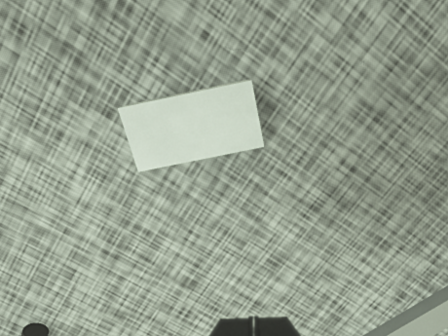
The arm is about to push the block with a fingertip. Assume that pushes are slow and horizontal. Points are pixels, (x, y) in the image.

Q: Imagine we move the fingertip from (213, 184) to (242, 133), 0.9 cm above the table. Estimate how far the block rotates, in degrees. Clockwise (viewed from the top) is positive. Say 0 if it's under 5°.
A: -25
